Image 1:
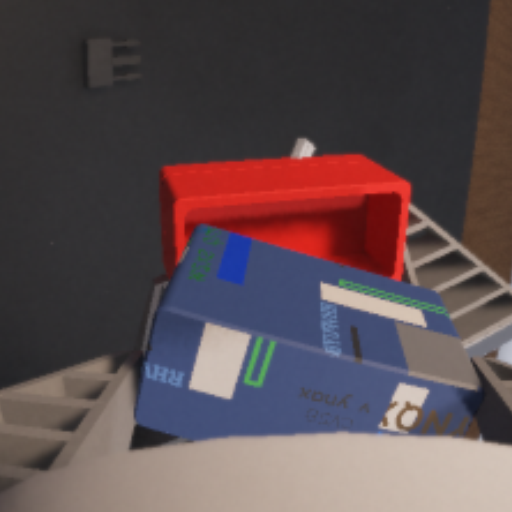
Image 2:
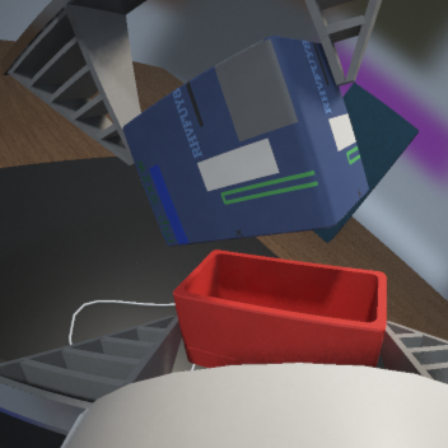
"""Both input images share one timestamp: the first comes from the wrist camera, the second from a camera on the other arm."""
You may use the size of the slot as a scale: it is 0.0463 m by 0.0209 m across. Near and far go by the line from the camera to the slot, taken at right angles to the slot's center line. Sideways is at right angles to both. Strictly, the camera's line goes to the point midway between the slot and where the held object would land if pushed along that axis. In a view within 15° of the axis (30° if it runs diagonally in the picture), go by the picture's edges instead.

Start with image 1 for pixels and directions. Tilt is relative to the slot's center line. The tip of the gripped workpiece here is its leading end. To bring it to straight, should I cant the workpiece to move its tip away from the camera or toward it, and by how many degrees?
Tip toward the camera, 13°
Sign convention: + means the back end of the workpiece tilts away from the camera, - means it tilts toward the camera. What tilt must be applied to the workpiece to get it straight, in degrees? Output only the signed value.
+13
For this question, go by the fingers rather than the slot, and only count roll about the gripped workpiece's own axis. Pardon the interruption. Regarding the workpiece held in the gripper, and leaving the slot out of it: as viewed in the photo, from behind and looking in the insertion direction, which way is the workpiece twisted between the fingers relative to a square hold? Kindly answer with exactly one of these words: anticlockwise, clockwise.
clockwise
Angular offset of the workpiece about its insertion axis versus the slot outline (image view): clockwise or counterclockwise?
clockwise
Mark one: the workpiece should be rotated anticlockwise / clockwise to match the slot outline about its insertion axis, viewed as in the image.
anticlockwise
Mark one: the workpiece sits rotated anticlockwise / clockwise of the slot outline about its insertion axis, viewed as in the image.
clockwise
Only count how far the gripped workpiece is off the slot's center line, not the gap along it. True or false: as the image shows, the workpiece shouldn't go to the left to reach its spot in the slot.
True
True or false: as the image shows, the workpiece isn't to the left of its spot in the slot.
False
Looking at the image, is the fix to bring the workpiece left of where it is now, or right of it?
The fix is to bring it right.
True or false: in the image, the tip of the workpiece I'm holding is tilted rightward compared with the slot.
True
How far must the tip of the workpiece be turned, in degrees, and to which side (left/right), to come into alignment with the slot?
15 degrees, left
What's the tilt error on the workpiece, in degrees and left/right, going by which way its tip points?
15° right
